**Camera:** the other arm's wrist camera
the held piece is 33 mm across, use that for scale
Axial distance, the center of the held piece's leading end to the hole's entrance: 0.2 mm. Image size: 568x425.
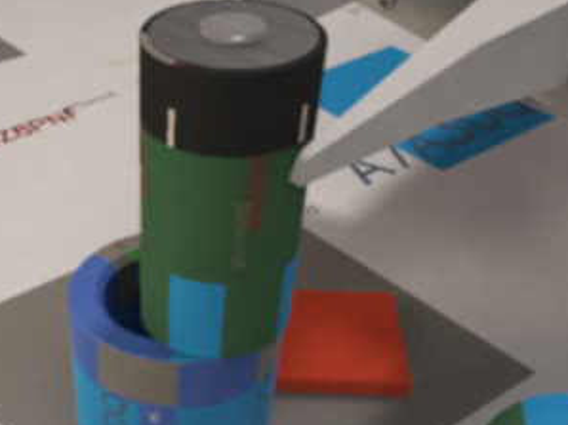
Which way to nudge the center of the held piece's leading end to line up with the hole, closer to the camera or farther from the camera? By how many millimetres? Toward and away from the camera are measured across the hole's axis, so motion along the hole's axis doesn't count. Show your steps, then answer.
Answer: Lower end at (214, 311), hole at (176, 289)
Gap along the axis ≈ 0.2 mm
Pushed straight in, it lands at (214, 312)
Its miss has a component of 21.8 px closer to the camera
Scale that way ≈ 2.67 px/mm
Offset = 21.8 / 2.67 = 8.2 mm
Answer: 8.2 mm farther

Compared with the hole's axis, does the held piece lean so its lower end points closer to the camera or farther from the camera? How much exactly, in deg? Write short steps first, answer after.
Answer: If it were straight, the held piece would be seen about 52° from end-on
It's seen about 52° from end-on
Its top leans 52 - 52 = 0°
Answer: 0 degrees

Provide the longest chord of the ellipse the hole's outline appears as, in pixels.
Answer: 149

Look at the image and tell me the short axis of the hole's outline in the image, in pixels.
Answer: 89

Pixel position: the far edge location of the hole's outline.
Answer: (180, 247)

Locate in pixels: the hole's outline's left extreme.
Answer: (102, 286)

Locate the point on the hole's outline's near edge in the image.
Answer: (173, 336)

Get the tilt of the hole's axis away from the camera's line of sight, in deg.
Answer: 54

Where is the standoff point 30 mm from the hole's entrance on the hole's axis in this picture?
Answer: (180, 170)

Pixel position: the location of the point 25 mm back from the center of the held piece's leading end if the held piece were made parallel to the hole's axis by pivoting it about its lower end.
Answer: (221, 213)

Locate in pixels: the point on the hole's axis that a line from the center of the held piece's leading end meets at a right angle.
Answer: (176, 288)
